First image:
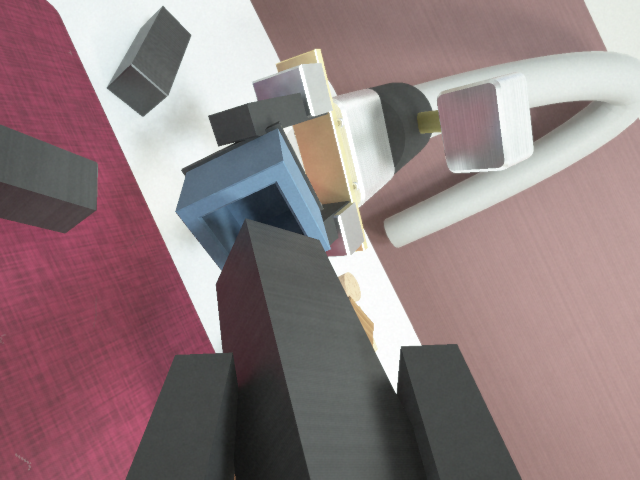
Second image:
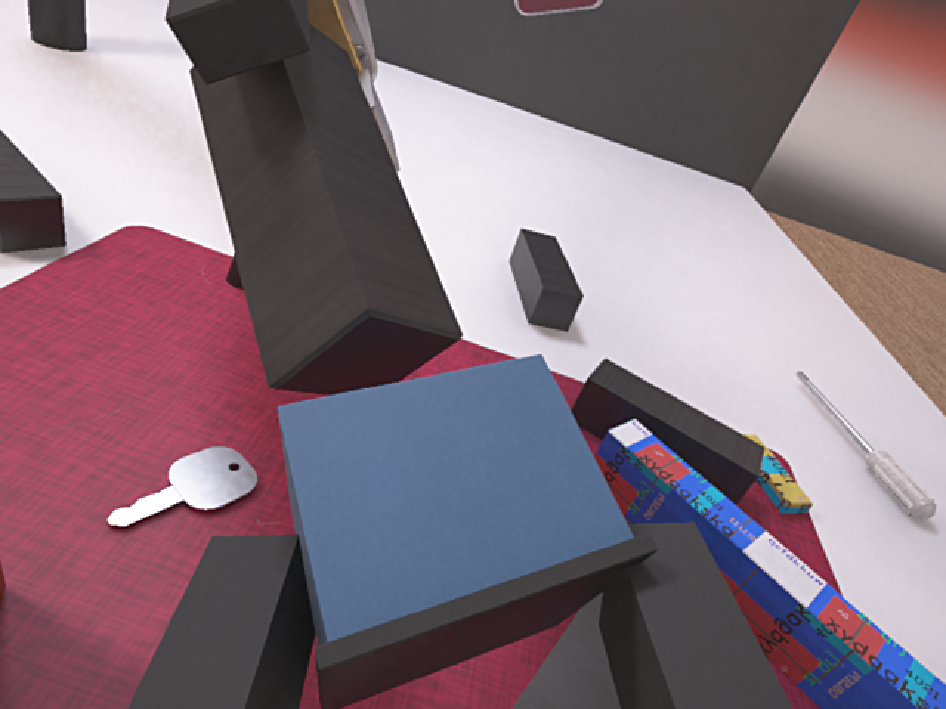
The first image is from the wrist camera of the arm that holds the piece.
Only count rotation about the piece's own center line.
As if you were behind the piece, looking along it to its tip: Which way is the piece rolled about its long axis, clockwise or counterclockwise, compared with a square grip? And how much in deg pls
Clockwise, 29°

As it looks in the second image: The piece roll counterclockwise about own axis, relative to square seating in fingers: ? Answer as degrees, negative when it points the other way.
29

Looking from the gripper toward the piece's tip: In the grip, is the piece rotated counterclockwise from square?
No

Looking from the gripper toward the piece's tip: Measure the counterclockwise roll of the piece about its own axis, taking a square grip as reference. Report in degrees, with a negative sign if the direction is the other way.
-29

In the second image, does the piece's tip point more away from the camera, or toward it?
Toward
